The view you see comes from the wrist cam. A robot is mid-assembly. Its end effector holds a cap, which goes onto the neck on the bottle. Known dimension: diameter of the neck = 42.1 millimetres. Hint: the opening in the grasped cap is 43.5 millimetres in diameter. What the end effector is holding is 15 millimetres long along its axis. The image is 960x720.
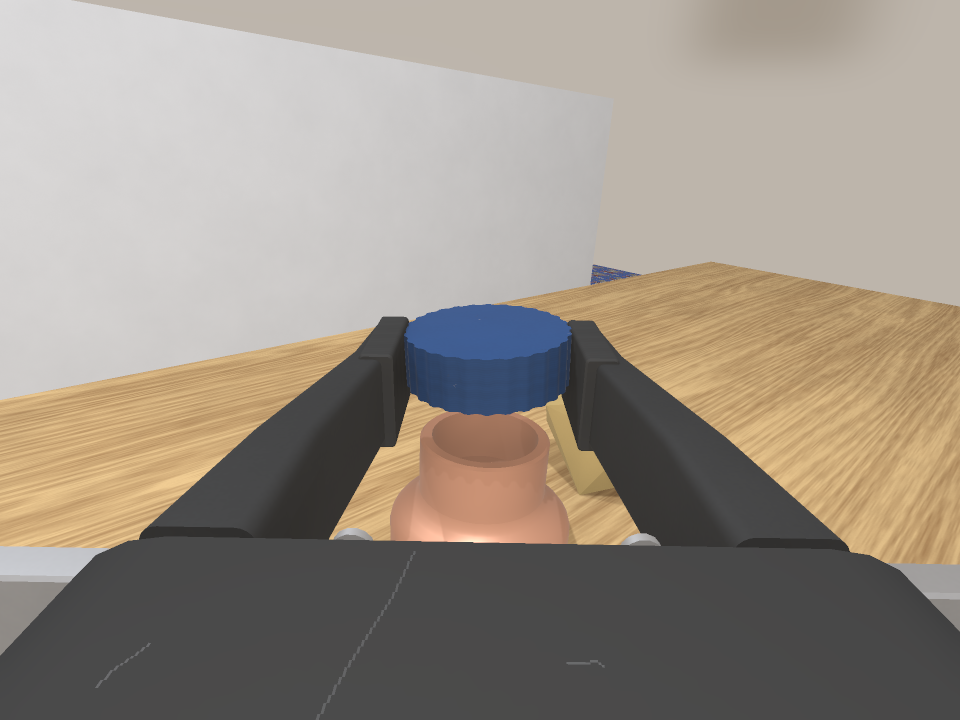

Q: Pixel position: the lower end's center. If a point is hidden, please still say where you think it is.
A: [487, 377]
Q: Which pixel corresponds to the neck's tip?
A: [485, 434]
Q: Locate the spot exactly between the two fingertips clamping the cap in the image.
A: [487, 358]
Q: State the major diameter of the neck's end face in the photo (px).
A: 125 px
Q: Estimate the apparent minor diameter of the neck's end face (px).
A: 60 px
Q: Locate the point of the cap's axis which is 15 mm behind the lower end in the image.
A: [487, 329]
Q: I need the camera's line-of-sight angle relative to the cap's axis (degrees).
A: 65.7°
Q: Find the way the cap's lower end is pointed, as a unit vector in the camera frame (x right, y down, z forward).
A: [0.01, 0.92, 0.38]
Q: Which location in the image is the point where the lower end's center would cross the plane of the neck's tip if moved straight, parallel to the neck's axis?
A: [483, 446]
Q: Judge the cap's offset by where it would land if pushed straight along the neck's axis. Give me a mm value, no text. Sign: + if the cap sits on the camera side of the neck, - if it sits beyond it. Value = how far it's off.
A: 7.7
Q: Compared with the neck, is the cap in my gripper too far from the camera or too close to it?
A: It's too close to the camera.
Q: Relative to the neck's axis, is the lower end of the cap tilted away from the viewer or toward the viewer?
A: away
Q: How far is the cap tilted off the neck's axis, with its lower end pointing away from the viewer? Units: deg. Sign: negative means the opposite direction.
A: +1.9
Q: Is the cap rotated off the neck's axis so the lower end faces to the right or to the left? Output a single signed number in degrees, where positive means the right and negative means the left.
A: +3.8
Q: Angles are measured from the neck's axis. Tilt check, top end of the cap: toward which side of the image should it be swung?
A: Right
